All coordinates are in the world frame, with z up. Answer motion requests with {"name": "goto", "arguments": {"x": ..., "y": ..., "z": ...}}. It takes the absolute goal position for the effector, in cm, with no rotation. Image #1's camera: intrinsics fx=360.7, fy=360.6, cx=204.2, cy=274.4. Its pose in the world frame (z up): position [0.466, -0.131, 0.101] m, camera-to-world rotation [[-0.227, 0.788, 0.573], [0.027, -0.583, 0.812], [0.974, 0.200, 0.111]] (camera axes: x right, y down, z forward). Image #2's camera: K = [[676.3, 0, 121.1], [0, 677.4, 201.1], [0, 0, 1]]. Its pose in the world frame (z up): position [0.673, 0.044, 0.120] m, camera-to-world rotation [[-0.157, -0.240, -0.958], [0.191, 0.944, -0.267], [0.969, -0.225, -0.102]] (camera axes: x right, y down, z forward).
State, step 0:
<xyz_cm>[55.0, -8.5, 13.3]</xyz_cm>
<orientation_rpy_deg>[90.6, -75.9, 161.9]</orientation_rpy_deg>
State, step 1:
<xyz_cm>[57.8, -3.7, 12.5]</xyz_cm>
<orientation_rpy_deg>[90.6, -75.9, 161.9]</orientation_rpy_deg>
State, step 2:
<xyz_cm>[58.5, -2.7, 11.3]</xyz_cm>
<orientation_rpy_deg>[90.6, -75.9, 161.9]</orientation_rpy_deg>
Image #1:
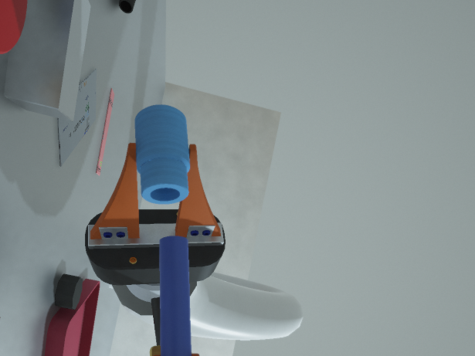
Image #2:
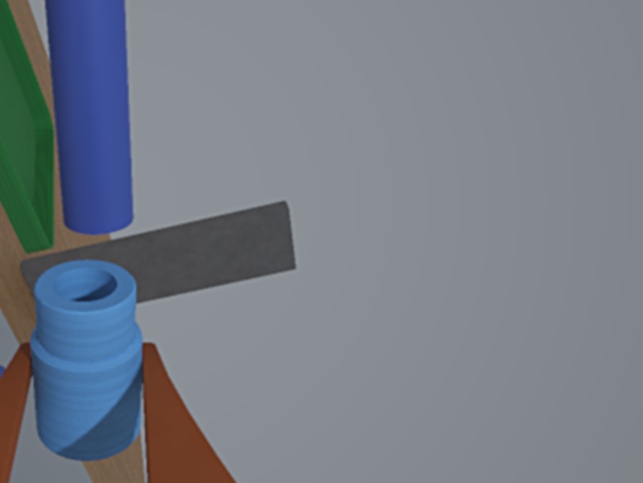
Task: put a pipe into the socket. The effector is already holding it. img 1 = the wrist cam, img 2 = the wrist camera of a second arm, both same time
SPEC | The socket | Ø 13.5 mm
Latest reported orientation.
[90.6, -75.9, 161.9]
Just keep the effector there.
{"name": "goto", "arguments": {"x": 58.5, "y": -2.7, "z": 11.3}}
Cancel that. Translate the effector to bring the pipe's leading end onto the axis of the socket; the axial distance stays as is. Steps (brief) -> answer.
Now at [58.5, -2.7, 11.3]
Move by [-0.6, -0.6, -0.3]
x: 58.5 - 0.6 = 57.9
y: -2.7 - 0.6 = -3.3
z: 11.3 - 0.3 = 11.0
=> {"name": "goto", "arguments": {"x": 57.9, "y": -3.3, "z": 11.0}}
